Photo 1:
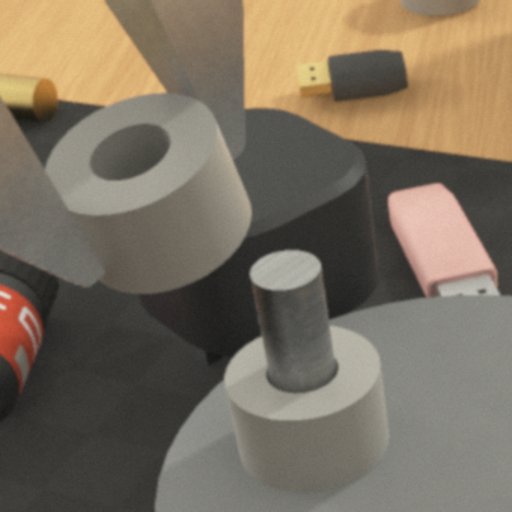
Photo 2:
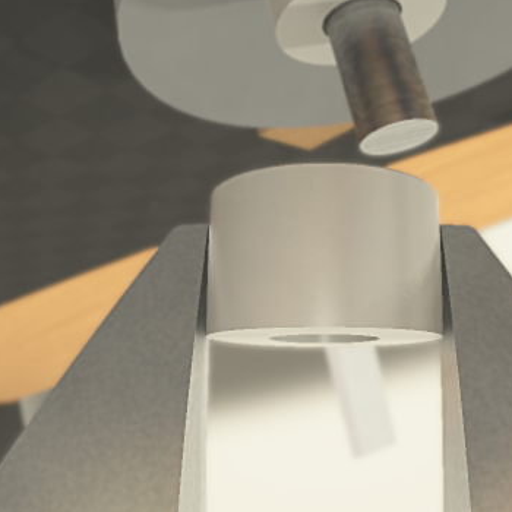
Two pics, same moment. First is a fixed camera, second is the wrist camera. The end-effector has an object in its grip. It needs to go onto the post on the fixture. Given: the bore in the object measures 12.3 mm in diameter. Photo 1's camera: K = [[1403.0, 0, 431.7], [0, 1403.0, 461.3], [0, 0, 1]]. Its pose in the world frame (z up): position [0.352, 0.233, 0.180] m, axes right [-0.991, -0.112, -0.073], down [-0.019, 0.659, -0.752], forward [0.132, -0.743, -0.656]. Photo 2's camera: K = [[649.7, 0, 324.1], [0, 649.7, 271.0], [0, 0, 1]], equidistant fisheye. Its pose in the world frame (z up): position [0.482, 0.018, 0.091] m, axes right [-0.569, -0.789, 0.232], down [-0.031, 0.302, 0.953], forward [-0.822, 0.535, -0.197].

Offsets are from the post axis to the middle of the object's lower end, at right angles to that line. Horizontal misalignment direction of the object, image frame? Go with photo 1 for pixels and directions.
left
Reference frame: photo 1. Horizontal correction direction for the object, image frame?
right
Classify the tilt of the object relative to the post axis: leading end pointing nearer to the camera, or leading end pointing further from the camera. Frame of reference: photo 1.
Further
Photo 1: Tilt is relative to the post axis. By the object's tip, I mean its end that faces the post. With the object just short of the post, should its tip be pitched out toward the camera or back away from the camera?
Out toward the camera
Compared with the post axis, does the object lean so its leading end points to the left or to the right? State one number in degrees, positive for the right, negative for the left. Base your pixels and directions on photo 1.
10
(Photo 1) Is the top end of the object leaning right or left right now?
Left
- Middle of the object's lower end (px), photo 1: [169, 232]
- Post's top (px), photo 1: [285, 269]
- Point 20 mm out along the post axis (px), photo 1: [266, 156]
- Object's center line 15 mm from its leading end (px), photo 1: [132, 157]
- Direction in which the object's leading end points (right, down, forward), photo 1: [0.21, 0.60, 0.77]
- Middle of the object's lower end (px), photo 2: [324, 200]
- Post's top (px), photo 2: [399, 137]
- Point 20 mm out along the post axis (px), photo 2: [439, 277]
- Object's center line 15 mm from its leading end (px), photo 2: [324, 330]
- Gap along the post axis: 9.6 mm
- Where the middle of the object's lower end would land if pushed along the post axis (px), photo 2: [305, 126]
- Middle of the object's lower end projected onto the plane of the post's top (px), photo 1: [181, 285]
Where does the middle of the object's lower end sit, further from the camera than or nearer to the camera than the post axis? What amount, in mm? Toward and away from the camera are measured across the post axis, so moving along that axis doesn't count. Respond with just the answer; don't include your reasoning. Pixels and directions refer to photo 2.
Nearer, 12.0 mm
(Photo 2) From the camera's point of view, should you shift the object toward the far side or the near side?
The far side
